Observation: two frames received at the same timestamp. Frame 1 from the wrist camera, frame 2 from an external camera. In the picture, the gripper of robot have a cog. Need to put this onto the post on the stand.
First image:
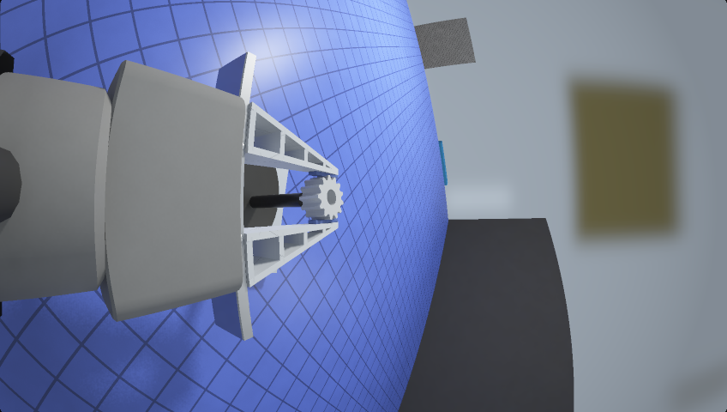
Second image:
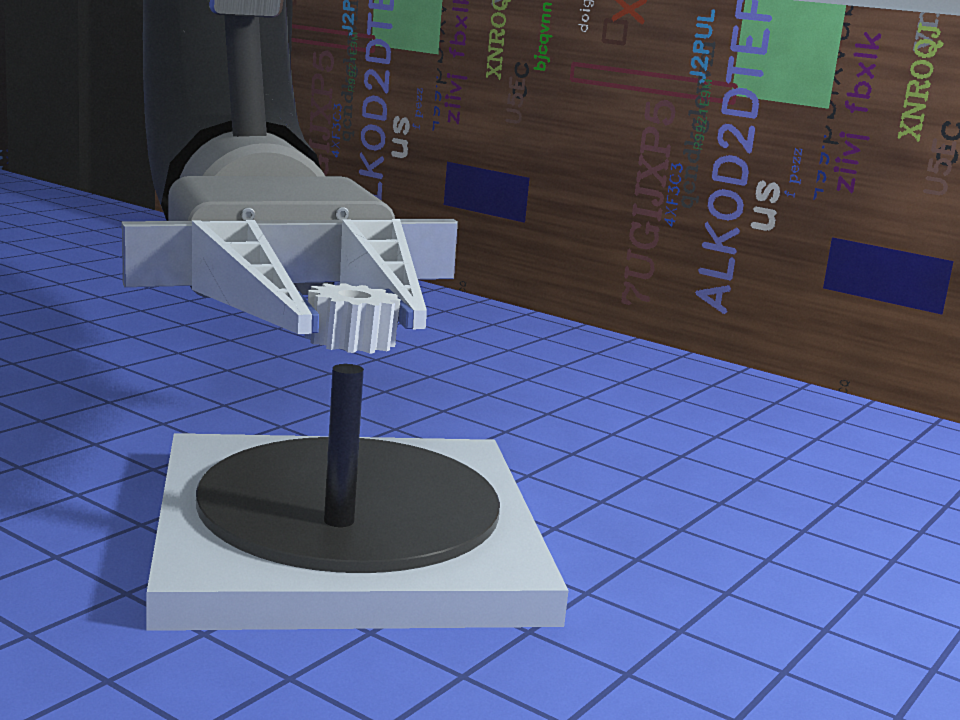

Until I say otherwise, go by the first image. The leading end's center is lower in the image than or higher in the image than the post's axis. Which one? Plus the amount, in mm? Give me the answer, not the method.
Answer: 0.0 mm
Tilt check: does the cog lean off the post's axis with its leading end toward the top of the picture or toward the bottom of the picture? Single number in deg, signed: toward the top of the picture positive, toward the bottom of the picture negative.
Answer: -3
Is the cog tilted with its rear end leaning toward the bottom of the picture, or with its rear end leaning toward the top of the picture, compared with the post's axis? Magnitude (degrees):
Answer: Up, 3°
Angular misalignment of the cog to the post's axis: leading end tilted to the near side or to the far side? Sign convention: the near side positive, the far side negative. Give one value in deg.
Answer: -1
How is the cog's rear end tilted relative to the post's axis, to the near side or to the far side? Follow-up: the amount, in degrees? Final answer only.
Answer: Near side, 1°
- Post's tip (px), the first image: (302, 199)
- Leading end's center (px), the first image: (313, 199)
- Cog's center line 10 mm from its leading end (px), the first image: (325, 198)
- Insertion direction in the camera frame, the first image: [-0.90, 0.02, 0.44]
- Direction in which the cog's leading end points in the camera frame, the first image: [-0.88, 0.07, 0.46]
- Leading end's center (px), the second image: (349, 340)
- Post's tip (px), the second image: (348, 368)
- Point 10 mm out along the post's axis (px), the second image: (349, 337)
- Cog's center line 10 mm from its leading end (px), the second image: (353, 308)
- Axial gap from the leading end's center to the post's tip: 9.1 mm
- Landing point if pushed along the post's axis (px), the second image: (348, 368)
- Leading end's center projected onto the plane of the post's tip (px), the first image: (302, 199)
